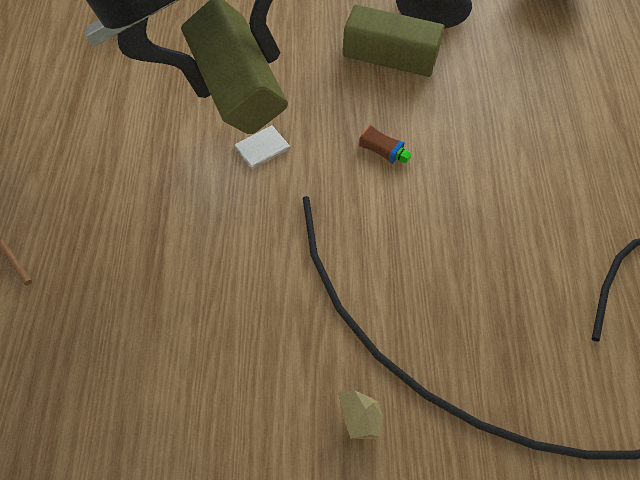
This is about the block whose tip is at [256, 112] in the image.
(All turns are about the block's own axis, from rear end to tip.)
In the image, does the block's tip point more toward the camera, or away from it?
toward
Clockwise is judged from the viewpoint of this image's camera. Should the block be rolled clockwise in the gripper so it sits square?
yes
